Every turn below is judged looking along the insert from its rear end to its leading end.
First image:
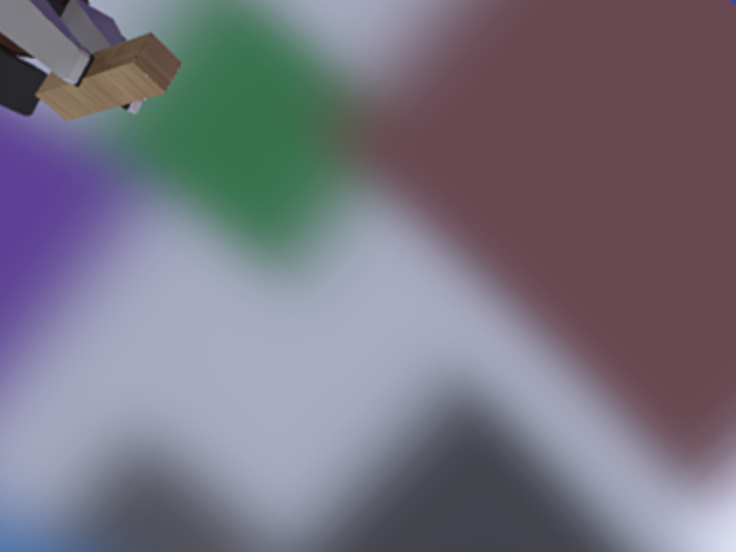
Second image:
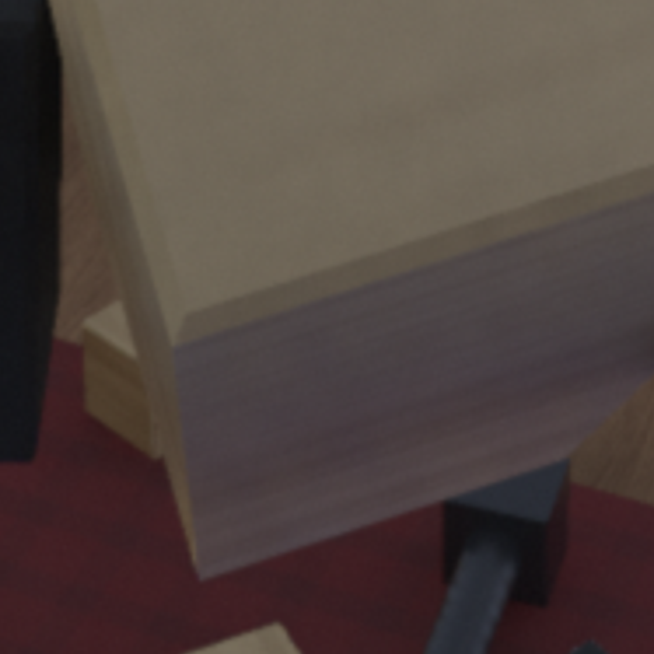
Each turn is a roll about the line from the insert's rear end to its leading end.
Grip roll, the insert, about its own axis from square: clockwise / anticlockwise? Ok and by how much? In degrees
Anticlockwise, 18 degrees

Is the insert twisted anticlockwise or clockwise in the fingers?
Anticlockwise
